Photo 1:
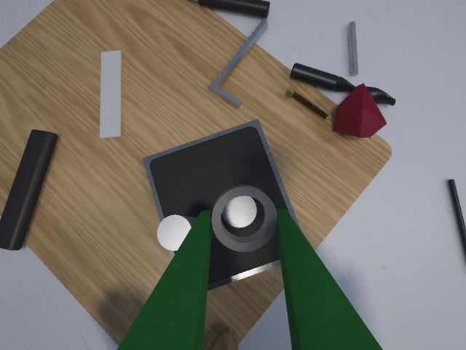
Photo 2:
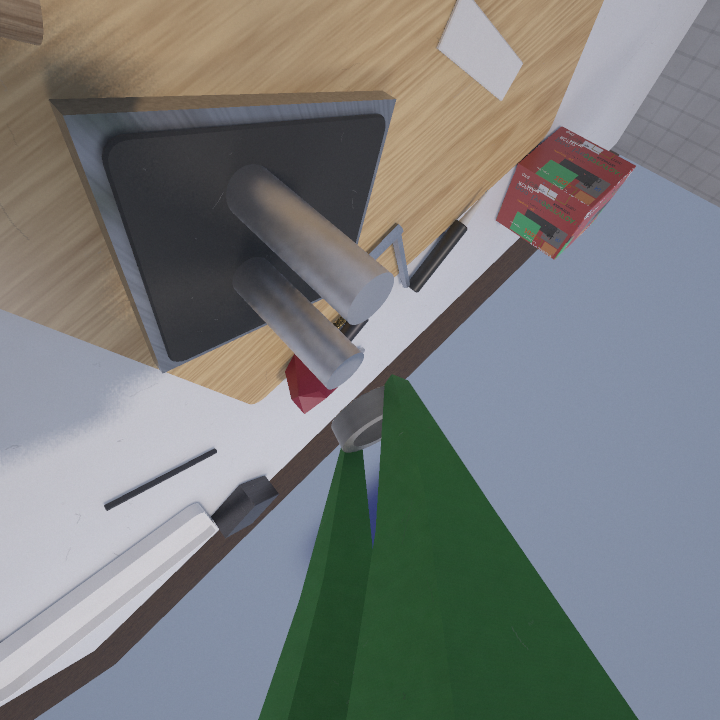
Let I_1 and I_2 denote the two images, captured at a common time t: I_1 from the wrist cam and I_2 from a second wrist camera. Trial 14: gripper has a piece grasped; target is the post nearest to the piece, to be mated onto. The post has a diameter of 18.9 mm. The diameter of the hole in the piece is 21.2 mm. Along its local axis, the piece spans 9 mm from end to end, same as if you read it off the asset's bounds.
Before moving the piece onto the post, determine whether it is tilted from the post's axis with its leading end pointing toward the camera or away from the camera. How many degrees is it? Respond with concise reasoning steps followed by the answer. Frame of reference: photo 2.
If it were straight, the piece would be seen about 79° from end-on
It's seen about 71° from end-on
Its tail end leans 79 - 71 = 8° toward the camera, so its leading end points away from the camera
Final answer: away, 8 deg

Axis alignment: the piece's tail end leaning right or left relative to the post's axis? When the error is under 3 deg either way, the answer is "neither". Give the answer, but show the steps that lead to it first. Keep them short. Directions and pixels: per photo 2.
Leading end at (367, 408)
10 mm back along its center line: (381, 432)
If it were straight, that would be at (387, 428)
The difference has a component of 6.5 px left
At about 2.89 px/mm, that's 6.5 / 2.89 = 2.2 mm
Its tail end leans asin(2.2 / 10) = 13° that way, so its leading end points right
Final answer: left

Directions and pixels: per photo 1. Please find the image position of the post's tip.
(239, 209)

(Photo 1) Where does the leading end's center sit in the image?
(242, 215)

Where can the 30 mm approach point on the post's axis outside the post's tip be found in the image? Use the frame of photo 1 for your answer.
(238, 206)

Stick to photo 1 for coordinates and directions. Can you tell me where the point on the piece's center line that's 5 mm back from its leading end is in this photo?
(243, 217)

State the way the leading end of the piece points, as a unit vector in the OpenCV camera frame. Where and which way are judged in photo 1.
[-0.05, -0.07, 1.00]

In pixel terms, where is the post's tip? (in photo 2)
(345, 371)

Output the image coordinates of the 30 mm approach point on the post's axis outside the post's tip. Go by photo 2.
(402, 429)

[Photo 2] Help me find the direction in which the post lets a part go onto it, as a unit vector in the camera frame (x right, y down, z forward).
[-0.68, -0.67, 0.31]

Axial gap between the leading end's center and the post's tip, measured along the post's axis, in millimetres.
16.2 mm

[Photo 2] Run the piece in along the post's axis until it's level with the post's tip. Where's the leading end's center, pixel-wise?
(338, 377)

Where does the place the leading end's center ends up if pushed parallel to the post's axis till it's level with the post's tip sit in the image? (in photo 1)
(243, 216)

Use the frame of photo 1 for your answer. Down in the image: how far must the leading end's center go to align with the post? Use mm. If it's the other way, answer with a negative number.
-3.3
